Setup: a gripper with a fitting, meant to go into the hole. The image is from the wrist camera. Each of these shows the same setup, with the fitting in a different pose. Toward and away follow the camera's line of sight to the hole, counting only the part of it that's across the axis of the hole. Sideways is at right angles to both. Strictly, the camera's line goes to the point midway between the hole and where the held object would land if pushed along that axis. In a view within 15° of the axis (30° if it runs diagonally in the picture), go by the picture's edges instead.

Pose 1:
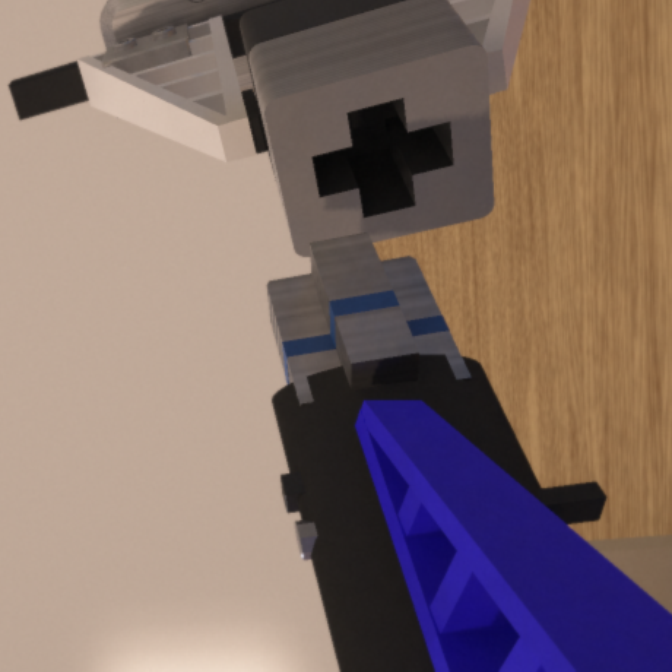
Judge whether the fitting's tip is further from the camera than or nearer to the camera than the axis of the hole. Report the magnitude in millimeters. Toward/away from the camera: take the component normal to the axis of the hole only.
Further, 0.7 mm

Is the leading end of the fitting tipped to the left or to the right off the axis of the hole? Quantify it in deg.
Left, 1 degree

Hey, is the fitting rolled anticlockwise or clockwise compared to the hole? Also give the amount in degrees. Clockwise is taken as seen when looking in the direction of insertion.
Clockwise, 6 degrees
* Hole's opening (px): [382, 160]

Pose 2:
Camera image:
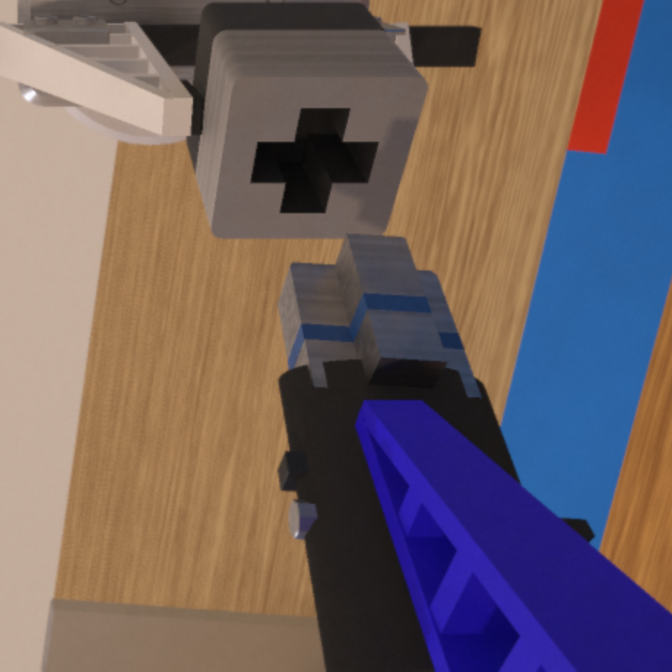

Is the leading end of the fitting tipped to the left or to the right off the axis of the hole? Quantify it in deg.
Right, 7 degrees

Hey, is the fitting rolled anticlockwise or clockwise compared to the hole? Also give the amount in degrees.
Clockwise, 1 degree
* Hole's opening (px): [313, 162]

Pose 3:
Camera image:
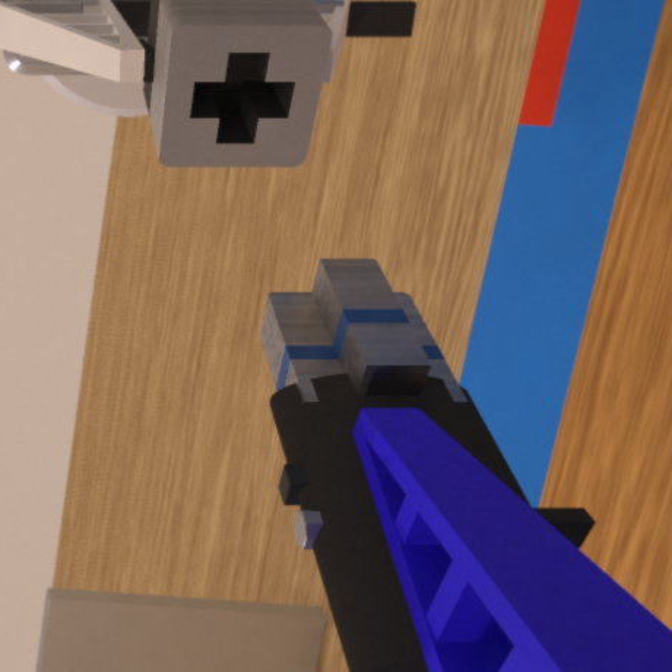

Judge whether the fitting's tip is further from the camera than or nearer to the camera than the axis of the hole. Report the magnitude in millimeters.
0.0 mm

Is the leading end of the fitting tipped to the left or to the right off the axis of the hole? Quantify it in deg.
0 degrees

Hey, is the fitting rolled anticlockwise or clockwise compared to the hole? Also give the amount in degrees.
0 degrees
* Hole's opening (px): [241, 100]

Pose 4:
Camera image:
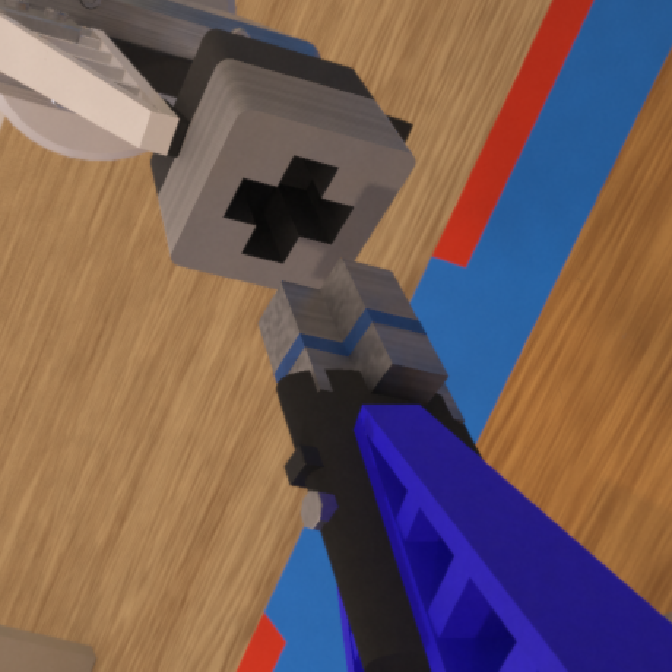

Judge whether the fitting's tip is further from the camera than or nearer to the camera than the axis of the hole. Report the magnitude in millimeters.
Nearer, 0.1 mm

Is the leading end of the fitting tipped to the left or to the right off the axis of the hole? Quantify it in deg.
0 degrees

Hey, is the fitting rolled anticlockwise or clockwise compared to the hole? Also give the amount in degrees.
0 degrees
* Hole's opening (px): [288, 212]

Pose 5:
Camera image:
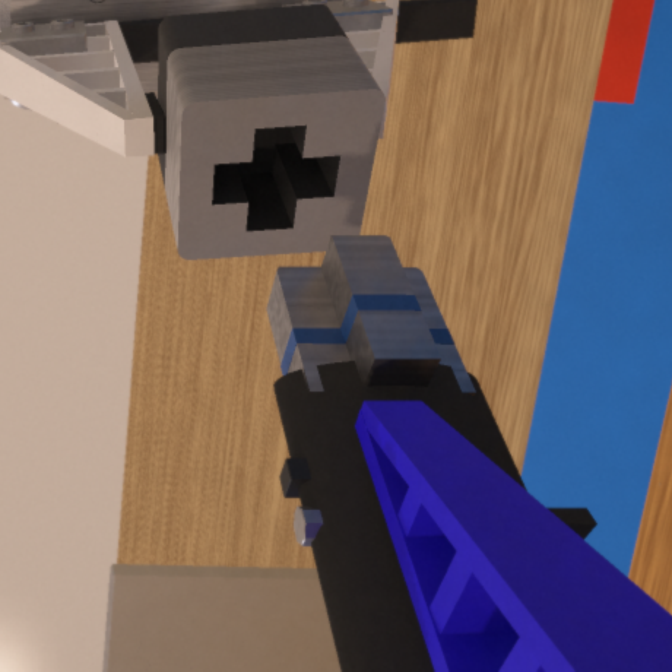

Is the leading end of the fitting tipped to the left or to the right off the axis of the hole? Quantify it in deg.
Right, 3 degrees

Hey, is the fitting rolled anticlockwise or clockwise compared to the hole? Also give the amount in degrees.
Clockwise, 5 degrees
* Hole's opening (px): [275, 180]

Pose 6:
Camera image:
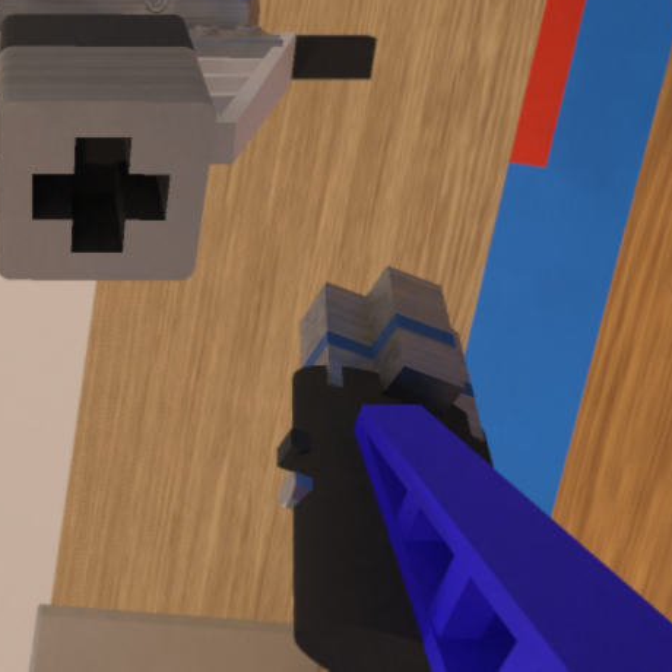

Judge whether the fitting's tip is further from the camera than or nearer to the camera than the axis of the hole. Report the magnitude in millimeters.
Further, 18.4 mm

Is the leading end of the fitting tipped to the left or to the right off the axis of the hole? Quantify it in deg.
Right, 11 degrees

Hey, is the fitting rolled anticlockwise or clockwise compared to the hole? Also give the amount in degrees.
Clockwise, 16 degrees
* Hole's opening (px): [100, 197]

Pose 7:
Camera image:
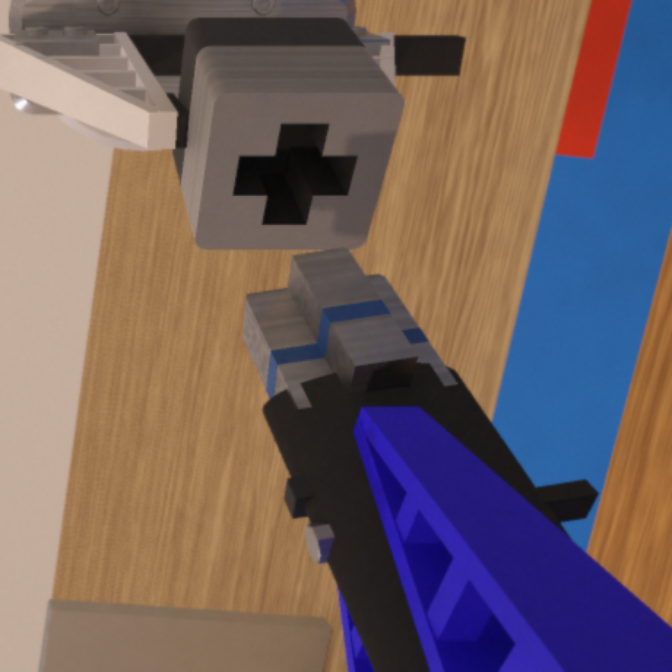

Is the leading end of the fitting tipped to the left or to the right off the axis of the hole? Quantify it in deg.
Left, 5 degrees

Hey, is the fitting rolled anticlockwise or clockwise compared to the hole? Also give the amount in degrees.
Anticlockwise, 6 degrees
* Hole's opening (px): [294, 176]

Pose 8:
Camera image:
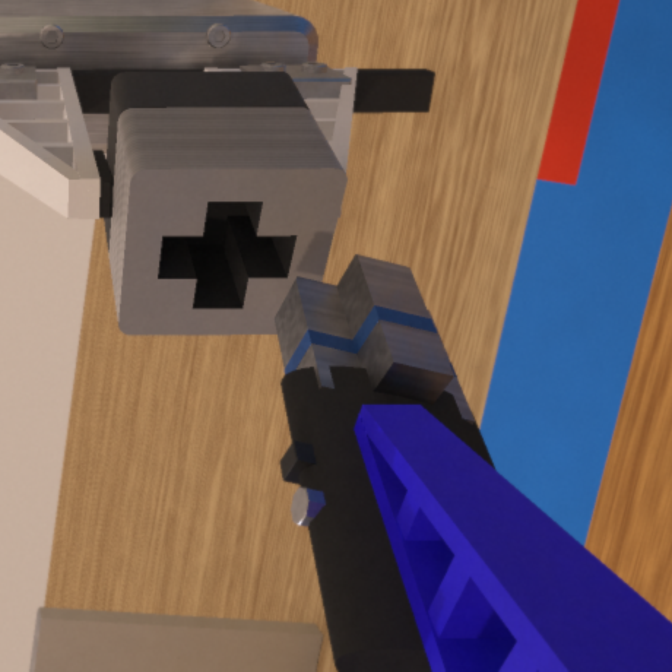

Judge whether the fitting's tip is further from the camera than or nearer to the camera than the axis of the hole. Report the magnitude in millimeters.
Further, 5.5 mm

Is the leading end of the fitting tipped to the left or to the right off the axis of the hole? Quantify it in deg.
Right, 5 degrees

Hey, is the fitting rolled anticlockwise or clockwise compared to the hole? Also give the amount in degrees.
Clockwise, 13 degrees
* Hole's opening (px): [226, 257]
